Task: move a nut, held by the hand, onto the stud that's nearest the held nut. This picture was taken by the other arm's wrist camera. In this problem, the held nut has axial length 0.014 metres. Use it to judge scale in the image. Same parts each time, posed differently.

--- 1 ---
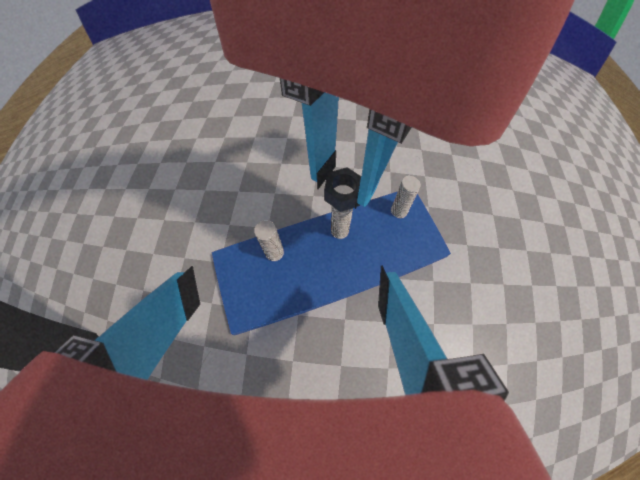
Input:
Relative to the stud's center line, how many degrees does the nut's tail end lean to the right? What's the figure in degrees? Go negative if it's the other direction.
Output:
0
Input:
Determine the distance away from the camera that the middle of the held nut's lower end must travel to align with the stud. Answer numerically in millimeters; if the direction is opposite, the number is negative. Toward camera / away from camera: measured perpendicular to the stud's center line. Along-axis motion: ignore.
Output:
-4.2
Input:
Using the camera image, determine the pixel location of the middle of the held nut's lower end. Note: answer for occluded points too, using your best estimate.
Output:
(343, 194)
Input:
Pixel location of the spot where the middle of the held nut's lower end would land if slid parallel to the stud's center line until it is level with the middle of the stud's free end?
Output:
(342, 199)
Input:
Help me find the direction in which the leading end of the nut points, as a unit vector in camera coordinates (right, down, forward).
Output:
[0.01, 0.41, 0.91]

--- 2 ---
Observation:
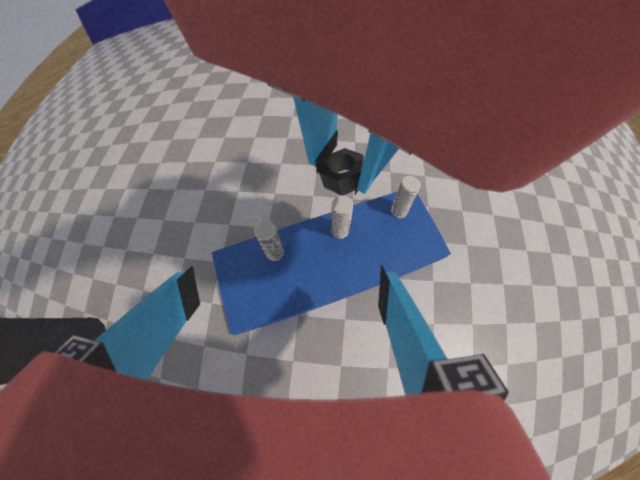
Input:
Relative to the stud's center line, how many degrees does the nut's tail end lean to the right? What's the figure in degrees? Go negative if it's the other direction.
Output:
-14
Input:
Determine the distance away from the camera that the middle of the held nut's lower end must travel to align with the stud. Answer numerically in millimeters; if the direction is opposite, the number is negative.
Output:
-0.3
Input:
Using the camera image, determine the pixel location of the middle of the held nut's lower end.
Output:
(345, 178)
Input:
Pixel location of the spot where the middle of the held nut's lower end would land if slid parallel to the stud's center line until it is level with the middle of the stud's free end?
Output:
(342, 203)
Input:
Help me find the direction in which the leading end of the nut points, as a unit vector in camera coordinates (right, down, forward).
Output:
[0.24, 0.53, 0.81]

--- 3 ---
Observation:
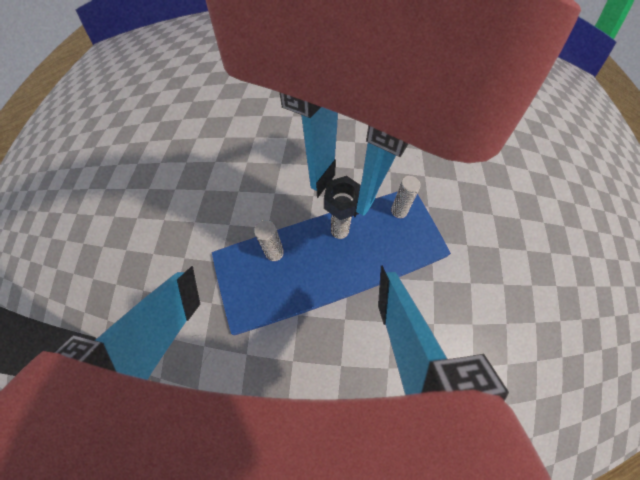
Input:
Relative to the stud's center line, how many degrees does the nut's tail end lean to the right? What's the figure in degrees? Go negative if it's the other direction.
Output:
0
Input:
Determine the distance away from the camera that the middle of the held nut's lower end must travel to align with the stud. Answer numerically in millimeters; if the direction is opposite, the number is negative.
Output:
0.0
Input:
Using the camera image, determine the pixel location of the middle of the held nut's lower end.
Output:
(342, 202)
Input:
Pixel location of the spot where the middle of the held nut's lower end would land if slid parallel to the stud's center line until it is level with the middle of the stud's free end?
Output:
(342, 204)
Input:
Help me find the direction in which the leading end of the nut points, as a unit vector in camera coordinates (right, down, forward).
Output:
[0.01, 0.41, 0.91]

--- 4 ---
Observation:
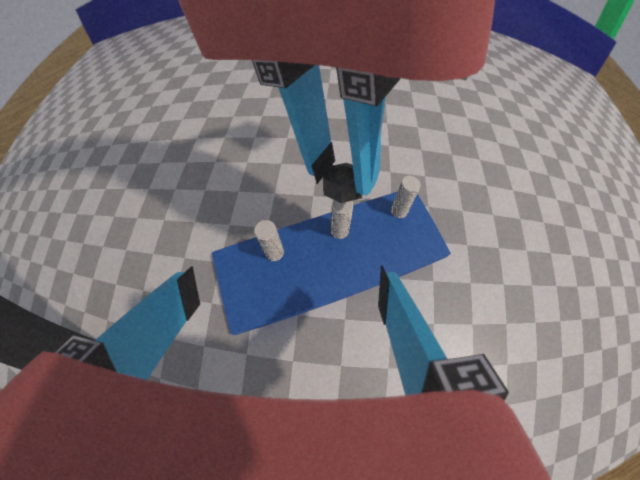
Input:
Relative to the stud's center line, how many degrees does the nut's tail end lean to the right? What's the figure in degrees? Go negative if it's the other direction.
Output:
-5
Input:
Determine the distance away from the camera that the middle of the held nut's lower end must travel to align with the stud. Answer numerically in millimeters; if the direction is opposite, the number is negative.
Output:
+0.1
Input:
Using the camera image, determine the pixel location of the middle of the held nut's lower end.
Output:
(344, 190)
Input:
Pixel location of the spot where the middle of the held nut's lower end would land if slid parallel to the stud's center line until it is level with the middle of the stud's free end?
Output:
(342, 204)
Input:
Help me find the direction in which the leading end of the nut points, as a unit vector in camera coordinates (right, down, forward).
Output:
[0.05, 0.71, 0.71]

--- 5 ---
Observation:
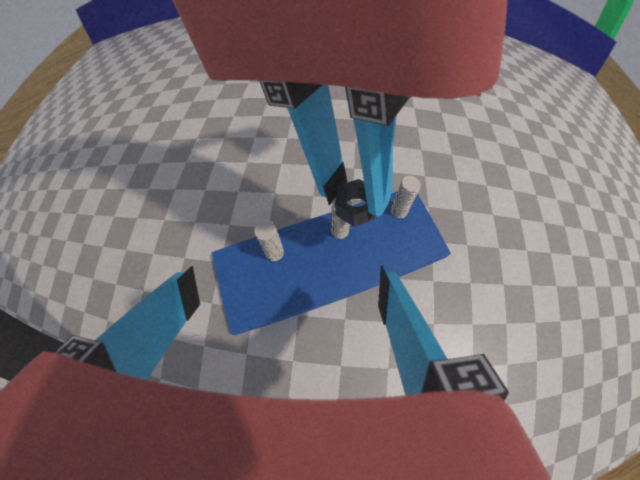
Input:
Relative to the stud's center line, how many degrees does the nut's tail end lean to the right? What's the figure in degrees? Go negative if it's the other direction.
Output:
-6
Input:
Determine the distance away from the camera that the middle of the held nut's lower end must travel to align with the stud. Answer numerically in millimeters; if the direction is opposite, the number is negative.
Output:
+10.2
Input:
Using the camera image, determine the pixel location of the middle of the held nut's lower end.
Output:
(356, 208)
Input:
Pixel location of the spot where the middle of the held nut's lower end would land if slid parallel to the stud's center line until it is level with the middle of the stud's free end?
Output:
(354, 218)
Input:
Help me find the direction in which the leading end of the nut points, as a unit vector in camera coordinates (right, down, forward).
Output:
[0.11, 0.50, 0.86]

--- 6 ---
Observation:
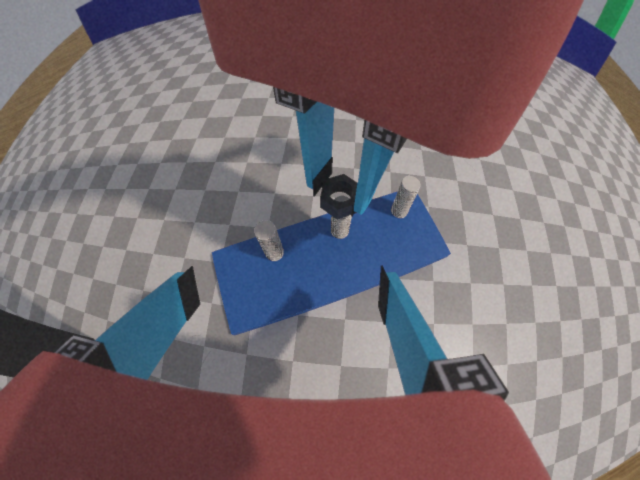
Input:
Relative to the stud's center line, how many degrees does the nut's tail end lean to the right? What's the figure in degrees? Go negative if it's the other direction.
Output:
0
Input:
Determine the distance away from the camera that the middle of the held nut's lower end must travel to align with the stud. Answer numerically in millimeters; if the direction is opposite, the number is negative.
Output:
+2.0
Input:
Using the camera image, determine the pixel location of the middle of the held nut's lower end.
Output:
(339, 201)
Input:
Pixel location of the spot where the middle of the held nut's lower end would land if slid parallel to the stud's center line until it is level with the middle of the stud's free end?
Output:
(339, 206)
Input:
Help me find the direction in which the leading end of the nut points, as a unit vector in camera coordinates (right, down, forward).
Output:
[0.01, 0.41, 0.91]

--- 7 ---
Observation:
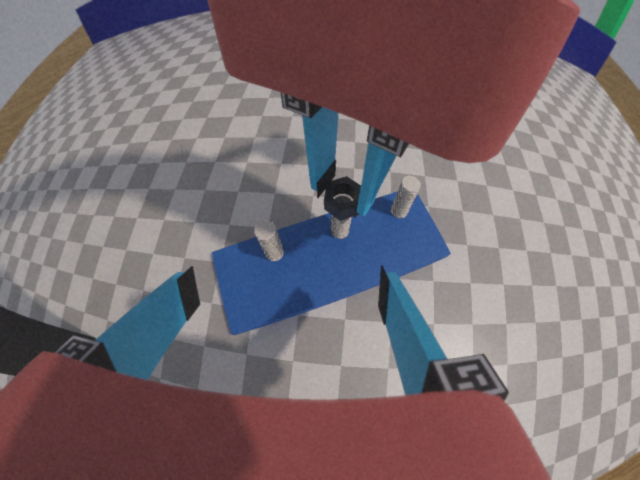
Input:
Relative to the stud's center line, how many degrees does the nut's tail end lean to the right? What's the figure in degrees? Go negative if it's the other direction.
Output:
0
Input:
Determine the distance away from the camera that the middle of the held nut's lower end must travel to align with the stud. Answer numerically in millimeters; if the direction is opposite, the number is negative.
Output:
+0.1
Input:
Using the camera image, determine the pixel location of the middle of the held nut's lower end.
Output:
(342, 203)
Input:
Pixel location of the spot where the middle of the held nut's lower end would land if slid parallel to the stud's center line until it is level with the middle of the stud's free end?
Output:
(342, 204)
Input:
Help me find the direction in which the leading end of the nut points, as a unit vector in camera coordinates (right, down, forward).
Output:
[0.02, 0.41, 0.91]

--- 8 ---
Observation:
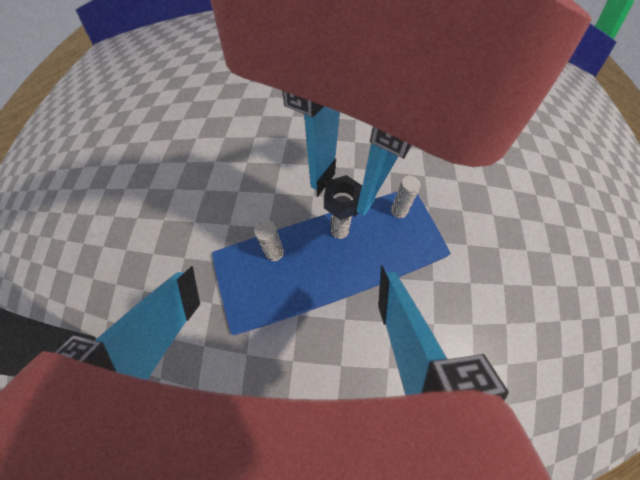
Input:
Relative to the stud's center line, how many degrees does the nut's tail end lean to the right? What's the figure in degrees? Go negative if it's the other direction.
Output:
0
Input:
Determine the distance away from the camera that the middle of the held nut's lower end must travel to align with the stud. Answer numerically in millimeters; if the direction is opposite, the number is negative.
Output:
+0.1
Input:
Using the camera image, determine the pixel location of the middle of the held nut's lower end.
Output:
(342, 202)
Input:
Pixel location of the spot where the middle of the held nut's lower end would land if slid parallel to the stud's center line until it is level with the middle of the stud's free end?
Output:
(342, 204)
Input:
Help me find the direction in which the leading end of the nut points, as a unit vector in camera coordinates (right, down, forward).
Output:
[0.01, 0.41, 0.91]
